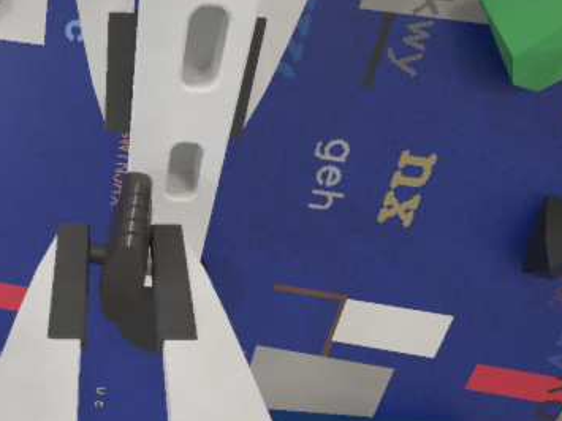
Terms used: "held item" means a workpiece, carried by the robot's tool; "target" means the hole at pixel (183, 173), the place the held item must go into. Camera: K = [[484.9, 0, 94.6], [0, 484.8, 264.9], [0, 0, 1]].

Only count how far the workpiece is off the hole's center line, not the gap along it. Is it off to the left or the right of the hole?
left
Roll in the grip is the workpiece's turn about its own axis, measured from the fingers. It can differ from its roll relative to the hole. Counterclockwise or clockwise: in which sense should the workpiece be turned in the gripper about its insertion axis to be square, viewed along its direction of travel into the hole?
Counterclockwise
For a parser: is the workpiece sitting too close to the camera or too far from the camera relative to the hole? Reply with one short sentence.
It is too far from the camera.
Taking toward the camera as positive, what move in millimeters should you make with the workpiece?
2.7 mm
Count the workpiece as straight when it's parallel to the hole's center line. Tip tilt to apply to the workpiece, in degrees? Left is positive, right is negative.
+4°
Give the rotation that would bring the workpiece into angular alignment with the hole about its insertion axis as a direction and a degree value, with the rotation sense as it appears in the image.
anticlockwise 6 deg
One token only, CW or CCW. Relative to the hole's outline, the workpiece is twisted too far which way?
CW
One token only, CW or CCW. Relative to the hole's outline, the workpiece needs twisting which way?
CCW
